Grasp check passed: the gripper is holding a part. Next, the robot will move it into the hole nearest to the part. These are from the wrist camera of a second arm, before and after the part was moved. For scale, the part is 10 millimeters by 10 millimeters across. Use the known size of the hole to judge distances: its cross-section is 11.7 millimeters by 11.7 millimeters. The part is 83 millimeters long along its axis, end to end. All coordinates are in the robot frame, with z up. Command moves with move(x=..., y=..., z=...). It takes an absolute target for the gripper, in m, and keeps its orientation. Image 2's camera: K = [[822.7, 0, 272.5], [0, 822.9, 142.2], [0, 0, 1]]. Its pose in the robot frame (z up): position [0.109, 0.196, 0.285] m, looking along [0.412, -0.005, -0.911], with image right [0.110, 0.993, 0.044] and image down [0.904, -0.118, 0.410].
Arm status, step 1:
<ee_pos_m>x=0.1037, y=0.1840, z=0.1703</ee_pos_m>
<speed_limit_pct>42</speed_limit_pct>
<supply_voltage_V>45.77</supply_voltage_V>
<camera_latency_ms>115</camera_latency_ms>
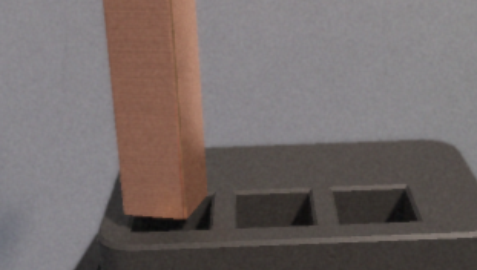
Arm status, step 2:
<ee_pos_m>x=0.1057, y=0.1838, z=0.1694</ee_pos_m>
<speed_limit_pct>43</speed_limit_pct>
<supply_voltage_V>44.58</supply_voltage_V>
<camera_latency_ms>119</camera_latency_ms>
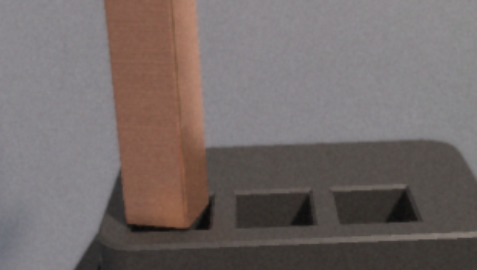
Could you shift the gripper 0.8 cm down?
move(x=0.1057, y=0.1838, z=0.1614)

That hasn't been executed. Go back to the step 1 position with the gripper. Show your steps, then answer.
Now at x=0.1057, y=0.1838, z=0.1694
Move by x=-0.0020, y=0.0002, z=0.0009
x: 0.1057 - 0.0020 = 0.1037
y: 0.1838 + 0.0002 = 0.1840
z: 0.1694 + 0.0009 = 0.1703
Final answer: move(x=0.1037, y=0.1840, z=0.1703)
